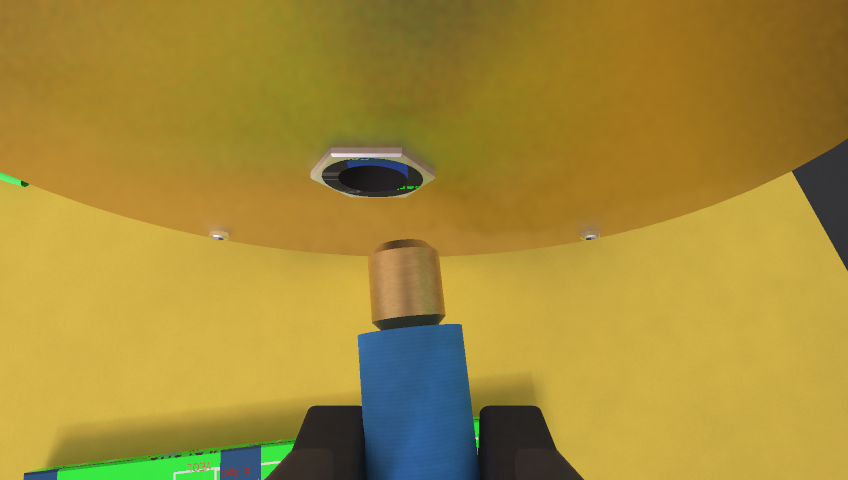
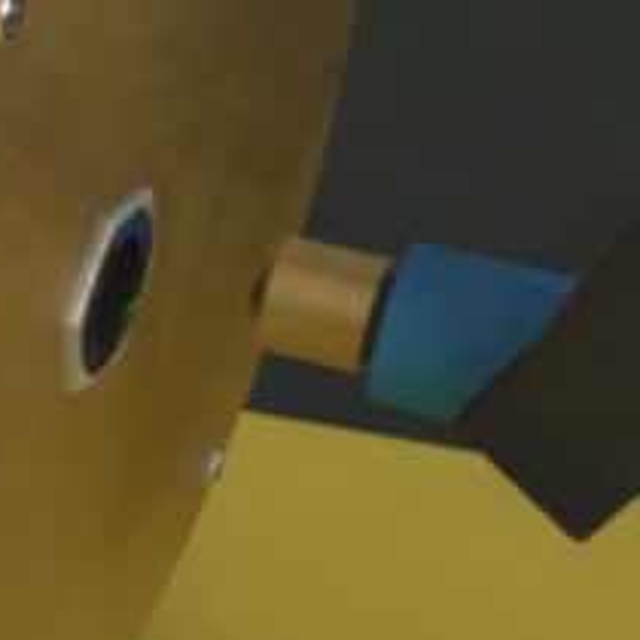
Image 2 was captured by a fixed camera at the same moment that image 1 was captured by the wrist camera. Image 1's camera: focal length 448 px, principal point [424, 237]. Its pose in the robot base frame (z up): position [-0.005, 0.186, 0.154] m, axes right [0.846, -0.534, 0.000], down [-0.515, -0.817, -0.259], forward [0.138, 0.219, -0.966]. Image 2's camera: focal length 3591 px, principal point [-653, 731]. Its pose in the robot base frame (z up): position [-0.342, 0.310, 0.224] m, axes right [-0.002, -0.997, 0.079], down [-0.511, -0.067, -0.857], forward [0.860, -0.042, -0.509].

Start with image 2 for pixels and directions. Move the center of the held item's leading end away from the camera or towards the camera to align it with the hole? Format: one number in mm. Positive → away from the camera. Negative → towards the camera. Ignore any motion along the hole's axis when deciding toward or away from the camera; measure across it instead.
-4

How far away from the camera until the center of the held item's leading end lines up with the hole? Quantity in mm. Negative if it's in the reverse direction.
-4

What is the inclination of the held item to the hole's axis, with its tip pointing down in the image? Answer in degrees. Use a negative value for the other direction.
+2.3

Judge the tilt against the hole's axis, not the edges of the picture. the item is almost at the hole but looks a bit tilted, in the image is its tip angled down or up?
its tip is angled down.

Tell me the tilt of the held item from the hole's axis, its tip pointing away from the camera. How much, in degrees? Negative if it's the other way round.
-5.4
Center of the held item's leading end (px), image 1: [402, 245]
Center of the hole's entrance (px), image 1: [373, 179]
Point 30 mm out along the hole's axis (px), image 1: [367, 350]
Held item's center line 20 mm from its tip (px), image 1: [413, 369]
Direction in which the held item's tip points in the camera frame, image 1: [-0.10, -0.96, 0.26]
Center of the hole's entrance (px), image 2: [116, 292]
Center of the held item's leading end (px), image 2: [258, 287]
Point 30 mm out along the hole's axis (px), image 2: [394, 374]
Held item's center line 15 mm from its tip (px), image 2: [402, 323]
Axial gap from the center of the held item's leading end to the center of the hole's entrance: 13 mm
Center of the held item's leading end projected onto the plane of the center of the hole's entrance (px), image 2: [140, 253]
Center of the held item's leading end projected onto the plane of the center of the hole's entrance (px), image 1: [403, 173]

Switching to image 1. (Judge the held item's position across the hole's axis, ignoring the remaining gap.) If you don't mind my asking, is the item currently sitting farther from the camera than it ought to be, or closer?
closer
